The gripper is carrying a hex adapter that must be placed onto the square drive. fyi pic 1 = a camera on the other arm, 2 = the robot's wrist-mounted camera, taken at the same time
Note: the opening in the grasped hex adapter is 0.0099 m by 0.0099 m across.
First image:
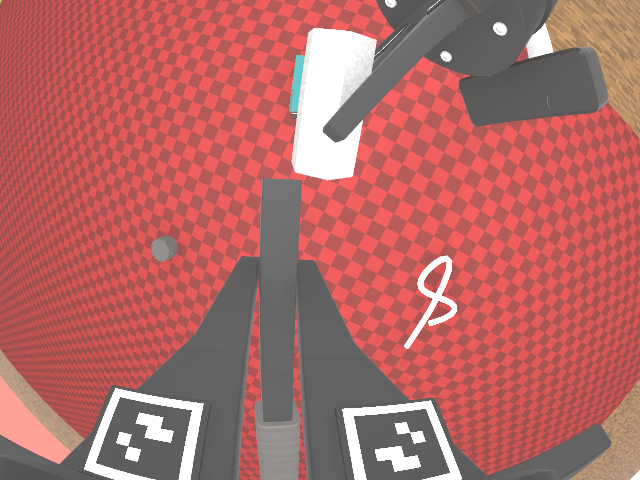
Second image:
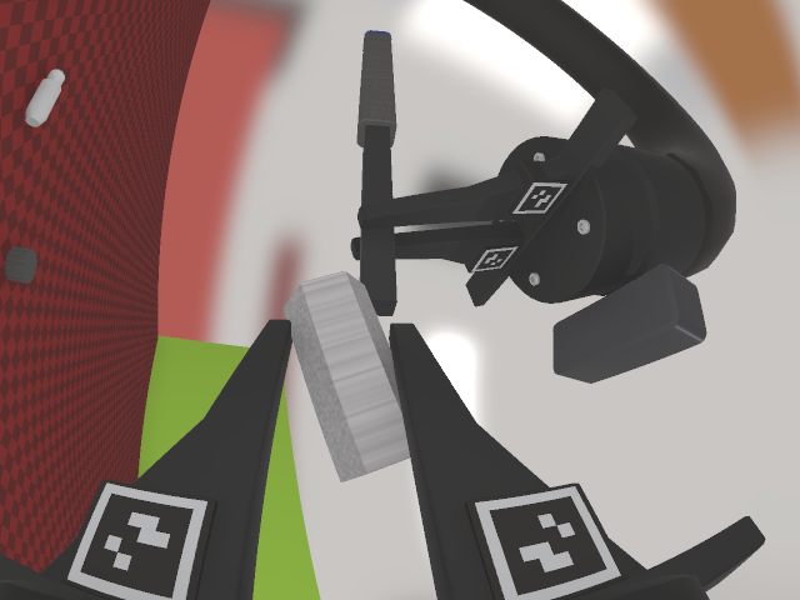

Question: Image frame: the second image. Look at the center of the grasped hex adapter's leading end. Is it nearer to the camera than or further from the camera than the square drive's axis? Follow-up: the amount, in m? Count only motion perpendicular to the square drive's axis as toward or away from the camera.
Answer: 0.0137 m nearer

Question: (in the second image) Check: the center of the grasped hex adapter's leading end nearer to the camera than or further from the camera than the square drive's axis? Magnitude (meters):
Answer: 0.0137 m nearer

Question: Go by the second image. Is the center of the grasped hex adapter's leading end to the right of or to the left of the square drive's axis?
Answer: Left

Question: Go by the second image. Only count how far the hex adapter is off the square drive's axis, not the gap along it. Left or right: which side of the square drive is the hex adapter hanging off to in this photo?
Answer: left

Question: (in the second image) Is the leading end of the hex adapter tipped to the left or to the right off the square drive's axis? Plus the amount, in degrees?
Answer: 20° left

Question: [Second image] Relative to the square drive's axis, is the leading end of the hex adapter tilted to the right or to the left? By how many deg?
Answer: 20° left

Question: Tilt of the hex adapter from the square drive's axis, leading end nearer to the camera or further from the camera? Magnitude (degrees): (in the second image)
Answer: 0°

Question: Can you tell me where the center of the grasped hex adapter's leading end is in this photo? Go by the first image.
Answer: (321, 169)

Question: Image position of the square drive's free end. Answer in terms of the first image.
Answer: (281, 179)

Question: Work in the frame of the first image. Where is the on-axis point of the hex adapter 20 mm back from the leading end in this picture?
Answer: (330, 104)

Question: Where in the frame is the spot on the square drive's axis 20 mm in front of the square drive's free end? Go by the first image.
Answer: (286, 102)

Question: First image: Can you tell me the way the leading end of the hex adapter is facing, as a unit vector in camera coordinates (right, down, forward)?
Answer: [-0.14, 0.86, 0.49]

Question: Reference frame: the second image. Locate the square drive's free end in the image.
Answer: (377, 308)

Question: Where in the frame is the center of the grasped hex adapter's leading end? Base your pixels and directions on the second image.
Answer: (324, 295)

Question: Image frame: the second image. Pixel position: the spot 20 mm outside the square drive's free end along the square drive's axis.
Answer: (379, 380)

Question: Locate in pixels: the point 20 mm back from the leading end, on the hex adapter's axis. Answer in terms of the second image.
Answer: (352, 374)

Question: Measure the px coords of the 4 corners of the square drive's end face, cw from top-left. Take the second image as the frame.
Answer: (361, 299), (397, 300), (392, 316), (359, 315)

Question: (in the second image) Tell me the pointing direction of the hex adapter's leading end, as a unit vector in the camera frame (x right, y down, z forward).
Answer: [-0.37, -0.84, 0.39]

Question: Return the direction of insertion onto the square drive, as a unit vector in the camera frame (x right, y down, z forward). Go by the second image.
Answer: [-0.04, -0.89, 0.46]

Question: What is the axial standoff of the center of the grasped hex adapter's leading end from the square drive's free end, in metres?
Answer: 0.0036

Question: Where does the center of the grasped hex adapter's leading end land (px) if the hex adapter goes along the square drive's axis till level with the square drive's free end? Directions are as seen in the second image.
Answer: (324, 281)

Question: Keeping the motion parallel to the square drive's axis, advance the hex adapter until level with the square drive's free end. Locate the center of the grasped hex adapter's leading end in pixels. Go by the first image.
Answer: (320, 181)

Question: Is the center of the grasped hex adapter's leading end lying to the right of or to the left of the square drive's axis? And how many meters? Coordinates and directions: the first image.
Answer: 0.0109 m right

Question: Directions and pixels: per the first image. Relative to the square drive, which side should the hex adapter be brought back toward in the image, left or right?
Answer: Left

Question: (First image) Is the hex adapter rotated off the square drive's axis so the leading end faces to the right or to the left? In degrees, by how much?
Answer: 4° left

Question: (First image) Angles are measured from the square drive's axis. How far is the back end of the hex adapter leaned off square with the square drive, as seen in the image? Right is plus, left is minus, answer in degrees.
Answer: 4°
